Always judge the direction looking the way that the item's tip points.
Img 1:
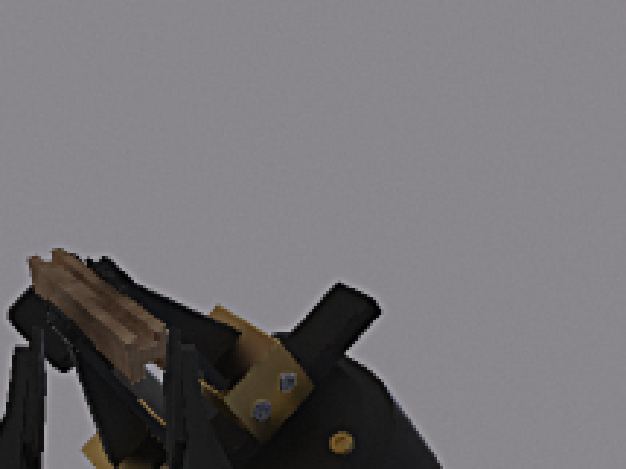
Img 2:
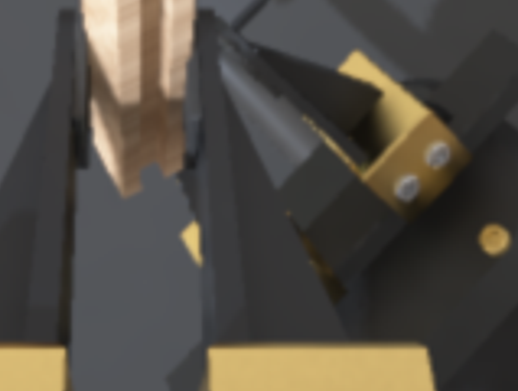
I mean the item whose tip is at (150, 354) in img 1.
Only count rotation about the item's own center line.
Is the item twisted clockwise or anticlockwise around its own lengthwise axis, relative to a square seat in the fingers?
anticlockwise
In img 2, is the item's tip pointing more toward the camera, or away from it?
away
